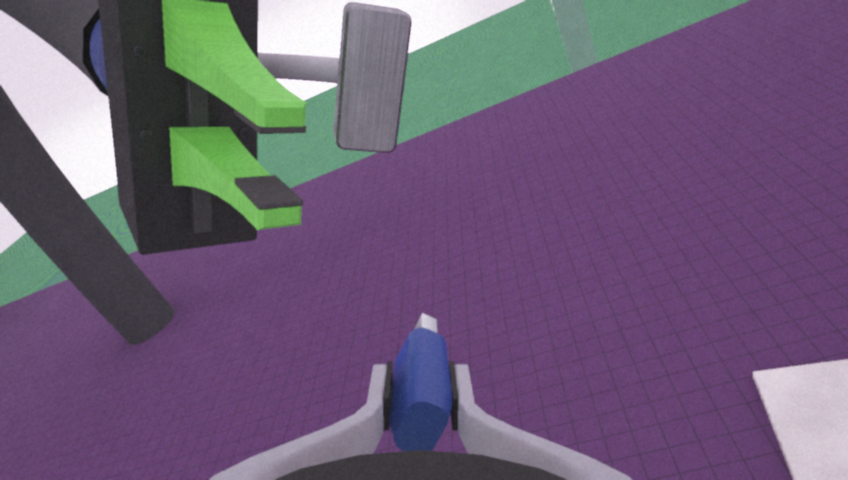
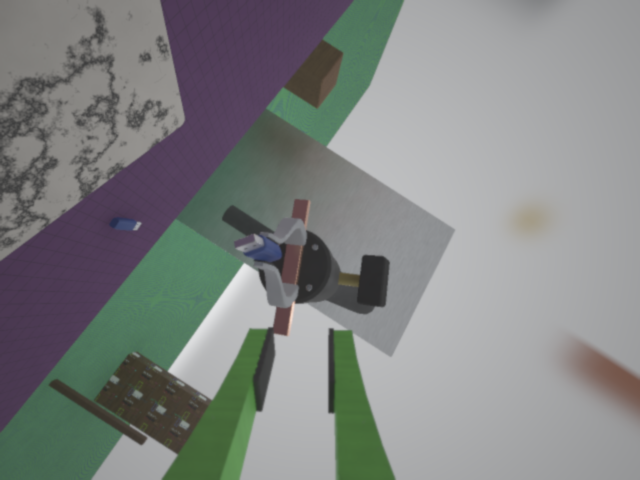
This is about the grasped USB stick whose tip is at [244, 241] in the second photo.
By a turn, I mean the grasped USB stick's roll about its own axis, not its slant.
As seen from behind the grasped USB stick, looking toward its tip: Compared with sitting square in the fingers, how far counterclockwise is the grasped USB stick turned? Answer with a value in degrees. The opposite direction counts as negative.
-25.9
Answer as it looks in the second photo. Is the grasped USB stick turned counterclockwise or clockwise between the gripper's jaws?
counterclockwise
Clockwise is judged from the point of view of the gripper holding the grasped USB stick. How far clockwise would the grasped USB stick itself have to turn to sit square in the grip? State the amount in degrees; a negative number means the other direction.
-25.9
